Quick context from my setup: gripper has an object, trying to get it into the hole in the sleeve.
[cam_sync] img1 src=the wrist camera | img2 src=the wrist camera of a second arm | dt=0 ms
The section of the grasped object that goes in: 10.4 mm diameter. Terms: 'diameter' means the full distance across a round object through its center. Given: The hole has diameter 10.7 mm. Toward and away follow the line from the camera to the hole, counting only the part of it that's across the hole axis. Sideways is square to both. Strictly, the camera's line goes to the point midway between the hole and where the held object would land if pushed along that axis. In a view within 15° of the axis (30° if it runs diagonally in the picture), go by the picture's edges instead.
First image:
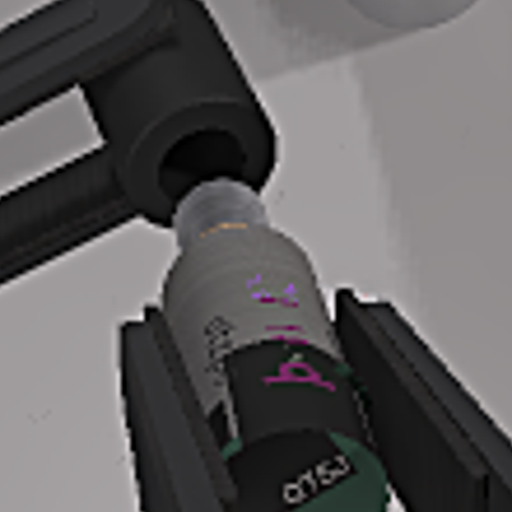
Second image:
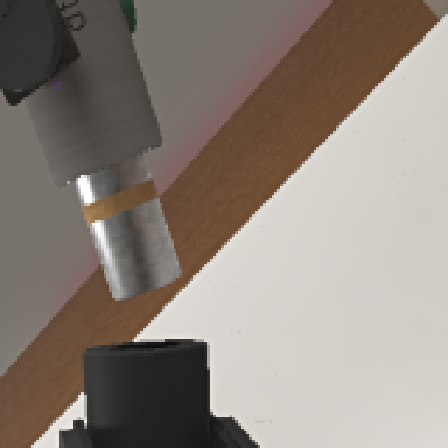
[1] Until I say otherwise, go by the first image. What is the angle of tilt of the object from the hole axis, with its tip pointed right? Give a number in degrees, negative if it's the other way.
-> +5.0
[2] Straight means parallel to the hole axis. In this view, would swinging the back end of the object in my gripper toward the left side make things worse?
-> Yes
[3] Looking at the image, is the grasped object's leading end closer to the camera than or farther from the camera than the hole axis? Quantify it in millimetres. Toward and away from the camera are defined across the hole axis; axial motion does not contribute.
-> farther, 0.7 mm
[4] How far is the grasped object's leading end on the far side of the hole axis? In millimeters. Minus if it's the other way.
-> +0.7
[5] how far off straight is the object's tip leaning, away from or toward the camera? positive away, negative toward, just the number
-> +16.5°
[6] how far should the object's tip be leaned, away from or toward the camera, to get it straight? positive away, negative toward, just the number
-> -16.5°
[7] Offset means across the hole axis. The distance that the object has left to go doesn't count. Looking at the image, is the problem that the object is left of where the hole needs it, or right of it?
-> It's left of it.
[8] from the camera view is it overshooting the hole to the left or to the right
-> to the left
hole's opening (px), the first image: (201, 167)
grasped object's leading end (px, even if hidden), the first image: (219, 220)
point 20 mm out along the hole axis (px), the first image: (256, 280)
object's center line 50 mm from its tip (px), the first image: (288, 483)
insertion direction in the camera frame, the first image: [-0.27, -0.75, 0.61]
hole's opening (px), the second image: (144, 345)
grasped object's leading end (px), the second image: (147, 287)
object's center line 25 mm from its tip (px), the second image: (89, 109)
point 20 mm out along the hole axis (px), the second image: (139, 203)
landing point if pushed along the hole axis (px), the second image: (150, 346)
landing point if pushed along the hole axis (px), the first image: (197, 175)
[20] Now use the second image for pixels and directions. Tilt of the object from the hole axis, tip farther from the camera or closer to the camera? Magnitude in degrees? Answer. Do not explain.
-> farther, 6.1°
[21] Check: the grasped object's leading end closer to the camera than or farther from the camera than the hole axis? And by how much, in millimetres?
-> closer, 0.8 mm
